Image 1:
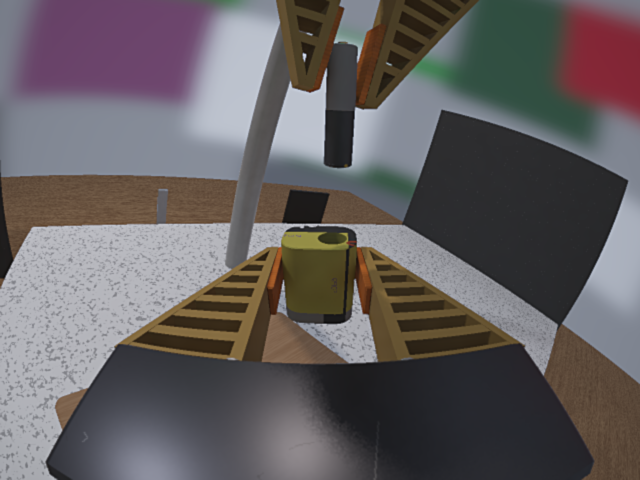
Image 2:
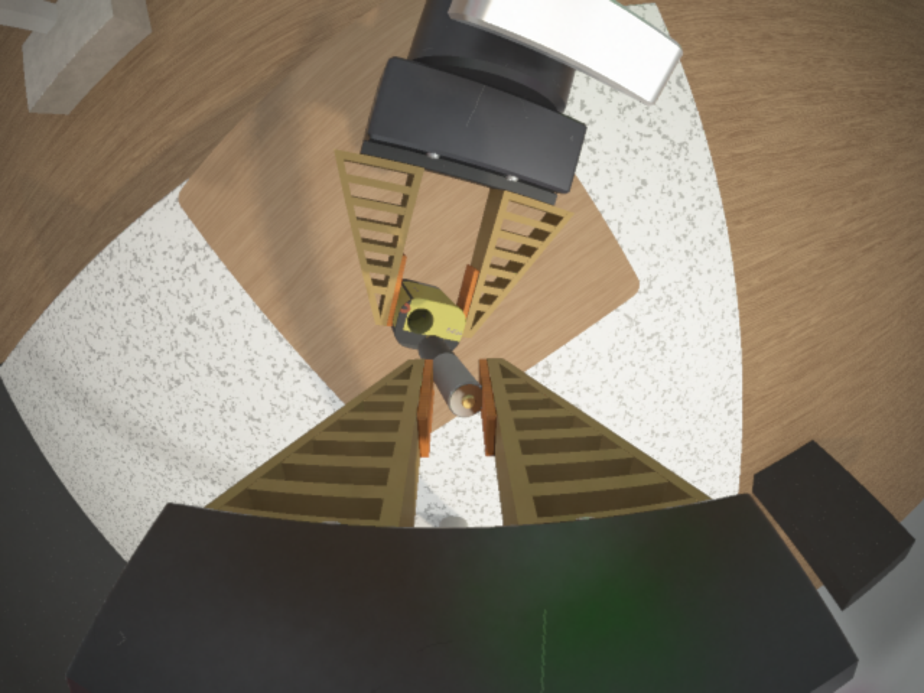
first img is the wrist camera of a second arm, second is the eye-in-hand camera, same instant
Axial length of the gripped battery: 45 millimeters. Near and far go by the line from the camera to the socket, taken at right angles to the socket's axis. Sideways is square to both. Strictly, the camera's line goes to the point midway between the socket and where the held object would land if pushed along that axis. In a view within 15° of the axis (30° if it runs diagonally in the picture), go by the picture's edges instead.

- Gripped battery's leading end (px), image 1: [337, 165]
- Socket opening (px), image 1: [332, 238]
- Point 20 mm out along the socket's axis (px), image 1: [333, 189]
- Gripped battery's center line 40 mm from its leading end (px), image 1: [342, 56]
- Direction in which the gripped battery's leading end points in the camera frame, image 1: [-0.03, 0.87, 0.49]
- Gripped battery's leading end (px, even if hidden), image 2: [431, 348]
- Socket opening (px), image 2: [420, 321]
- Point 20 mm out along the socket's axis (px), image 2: [430, 338]
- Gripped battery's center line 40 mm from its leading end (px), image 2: [463, 394]
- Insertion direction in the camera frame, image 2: [-0.29, -0.38, 0.88]
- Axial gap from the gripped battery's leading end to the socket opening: 29.3 mm
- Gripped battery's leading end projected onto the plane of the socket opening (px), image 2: [416, 322]
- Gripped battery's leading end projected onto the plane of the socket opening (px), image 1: [336, 237]
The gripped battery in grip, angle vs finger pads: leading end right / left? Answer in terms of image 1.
Right
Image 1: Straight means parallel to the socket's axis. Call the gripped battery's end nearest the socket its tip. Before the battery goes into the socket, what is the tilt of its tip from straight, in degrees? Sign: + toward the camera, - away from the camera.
-4°
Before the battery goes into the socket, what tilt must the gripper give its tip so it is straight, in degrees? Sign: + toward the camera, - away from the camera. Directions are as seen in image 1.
+4°
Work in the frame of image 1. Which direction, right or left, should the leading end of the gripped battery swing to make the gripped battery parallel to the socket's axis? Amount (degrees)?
Right, 2°
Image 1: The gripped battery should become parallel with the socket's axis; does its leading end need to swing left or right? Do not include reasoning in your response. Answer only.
Right
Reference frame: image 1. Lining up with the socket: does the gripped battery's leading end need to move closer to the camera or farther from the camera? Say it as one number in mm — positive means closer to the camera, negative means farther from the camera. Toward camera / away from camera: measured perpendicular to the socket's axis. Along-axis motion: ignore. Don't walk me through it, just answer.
0.8
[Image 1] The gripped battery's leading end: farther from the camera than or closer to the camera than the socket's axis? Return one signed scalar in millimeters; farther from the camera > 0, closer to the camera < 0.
0.8
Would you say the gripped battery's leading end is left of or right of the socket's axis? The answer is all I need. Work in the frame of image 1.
Right
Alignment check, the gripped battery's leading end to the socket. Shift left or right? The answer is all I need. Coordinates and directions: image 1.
Left
